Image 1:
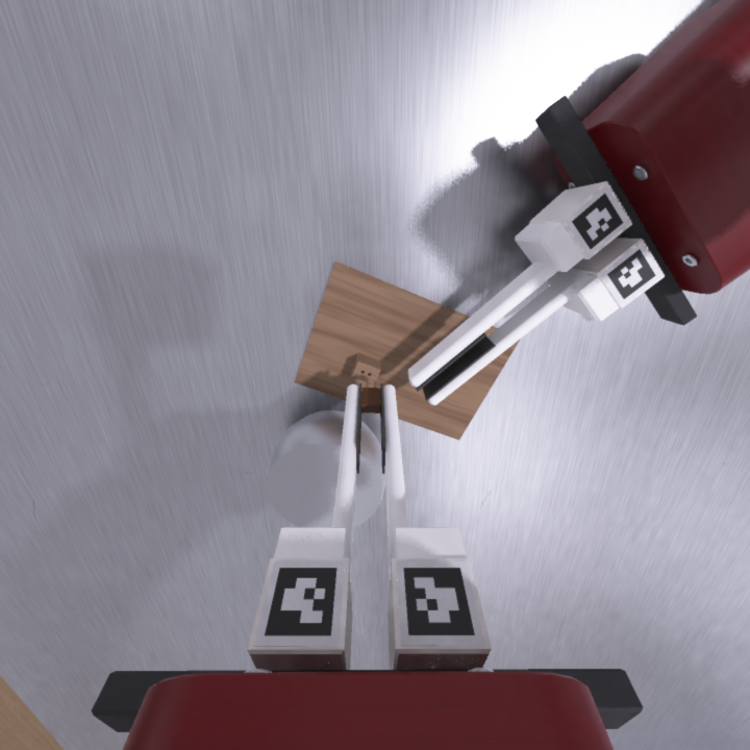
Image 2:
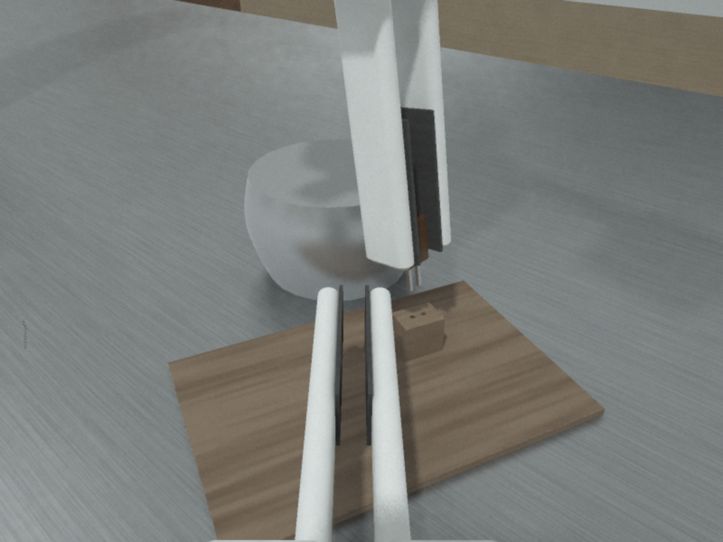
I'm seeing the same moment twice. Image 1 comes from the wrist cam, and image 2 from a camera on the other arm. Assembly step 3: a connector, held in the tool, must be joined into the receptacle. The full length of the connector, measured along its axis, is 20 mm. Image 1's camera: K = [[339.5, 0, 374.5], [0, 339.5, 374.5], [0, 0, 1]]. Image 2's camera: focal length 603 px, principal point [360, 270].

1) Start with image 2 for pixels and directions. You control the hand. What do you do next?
Tilt the connector's rear end 7° to the right and 5° nearer to the camera, pivoting on its tip. Turn it 21° clockwise, as seen from its rear end. Move the connector 1 mm to the right and 2 mm further from the camera. Then guide it straight in.
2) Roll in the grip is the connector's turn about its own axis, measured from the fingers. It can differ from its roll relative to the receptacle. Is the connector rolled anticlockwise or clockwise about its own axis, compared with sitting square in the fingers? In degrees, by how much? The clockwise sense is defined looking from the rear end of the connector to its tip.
0°
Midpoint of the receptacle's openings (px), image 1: [366, 373]
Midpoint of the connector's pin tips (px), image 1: [371, 382]
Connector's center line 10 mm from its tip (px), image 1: [371, 395]
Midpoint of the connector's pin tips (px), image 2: [414, 287]
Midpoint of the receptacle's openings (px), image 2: [418, 314]
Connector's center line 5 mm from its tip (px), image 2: [413, 270]
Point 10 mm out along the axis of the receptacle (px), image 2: [419, 284]
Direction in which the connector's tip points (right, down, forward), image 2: [0.12, 0.89, 0.45]
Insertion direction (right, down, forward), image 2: [0.01, 0.84, 0.54]
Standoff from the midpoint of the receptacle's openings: 10 mm
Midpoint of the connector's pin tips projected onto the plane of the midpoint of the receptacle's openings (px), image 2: [413, 319]
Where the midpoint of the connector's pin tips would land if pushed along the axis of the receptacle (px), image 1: [371, 372]
